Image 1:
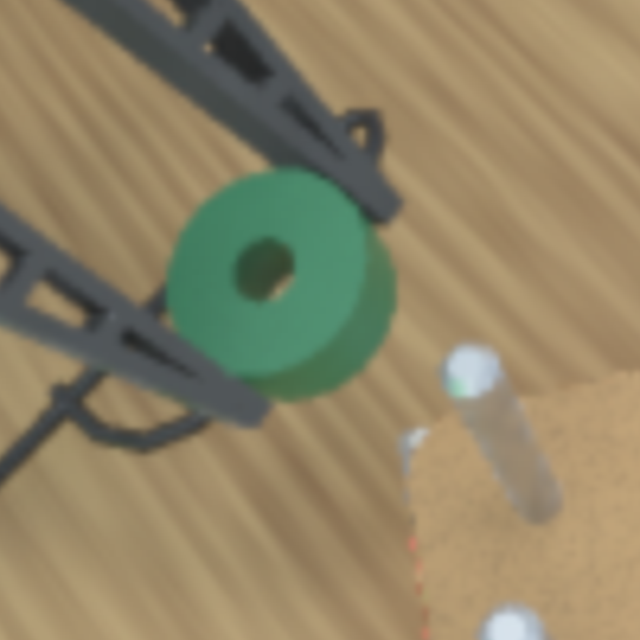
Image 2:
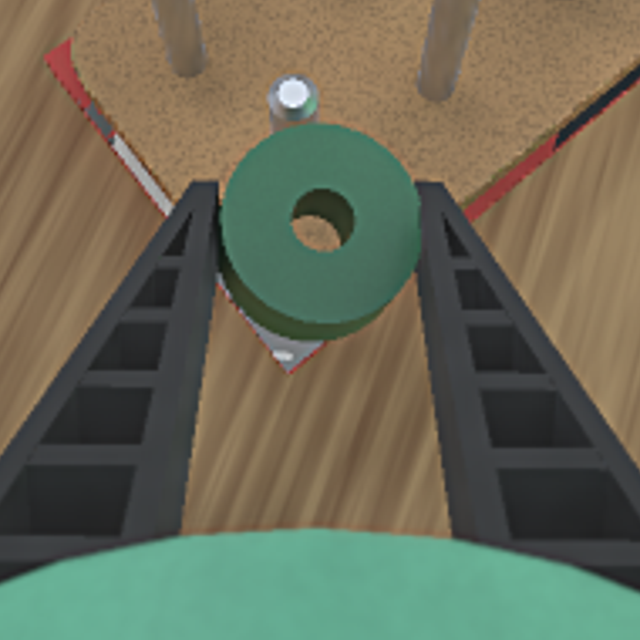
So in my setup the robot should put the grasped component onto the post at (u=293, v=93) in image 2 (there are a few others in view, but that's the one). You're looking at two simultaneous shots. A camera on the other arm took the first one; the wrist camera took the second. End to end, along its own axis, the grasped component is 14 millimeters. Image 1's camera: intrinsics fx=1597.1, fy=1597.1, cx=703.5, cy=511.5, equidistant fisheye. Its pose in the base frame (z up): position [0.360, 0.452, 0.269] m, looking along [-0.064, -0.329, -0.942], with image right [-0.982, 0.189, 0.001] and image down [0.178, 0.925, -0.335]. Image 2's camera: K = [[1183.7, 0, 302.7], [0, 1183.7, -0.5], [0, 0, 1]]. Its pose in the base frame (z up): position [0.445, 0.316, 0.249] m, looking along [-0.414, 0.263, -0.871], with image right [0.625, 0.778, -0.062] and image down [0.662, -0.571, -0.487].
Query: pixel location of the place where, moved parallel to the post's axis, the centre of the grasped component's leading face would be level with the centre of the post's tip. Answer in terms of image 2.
(310, 249)
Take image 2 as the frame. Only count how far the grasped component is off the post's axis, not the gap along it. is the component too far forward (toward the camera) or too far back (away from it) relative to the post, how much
too far forward, 25.6 mm
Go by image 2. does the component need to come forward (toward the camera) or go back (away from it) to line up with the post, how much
back, 25.6 mm
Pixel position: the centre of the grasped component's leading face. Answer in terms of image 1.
(300, 302)
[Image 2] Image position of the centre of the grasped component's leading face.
(310, 245)
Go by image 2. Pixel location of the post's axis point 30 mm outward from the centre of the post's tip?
(289, 16)
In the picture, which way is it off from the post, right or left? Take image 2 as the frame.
right
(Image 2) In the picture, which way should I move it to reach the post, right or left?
left
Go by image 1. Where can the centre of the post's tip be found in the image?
(465, 364)
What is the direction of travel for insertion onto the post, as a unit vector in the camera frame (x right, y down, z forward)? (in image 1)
[0.08, 0.32, 0.94]
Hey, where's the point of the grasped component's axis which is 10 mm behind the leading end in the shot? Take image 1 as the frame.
(274, 279)
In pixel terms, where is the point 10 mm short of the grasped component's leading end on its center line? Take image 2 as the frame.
(319, 226)
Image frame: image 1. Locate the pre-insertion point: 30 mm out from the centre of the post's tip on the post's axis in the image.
(411, 262)
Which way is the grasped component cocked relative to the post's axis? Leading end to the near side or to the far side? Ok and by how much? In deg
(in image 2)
near side, 1 degree
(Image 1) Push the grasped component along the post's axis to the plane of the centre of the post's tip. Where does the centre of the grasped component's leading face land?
(305, 310)
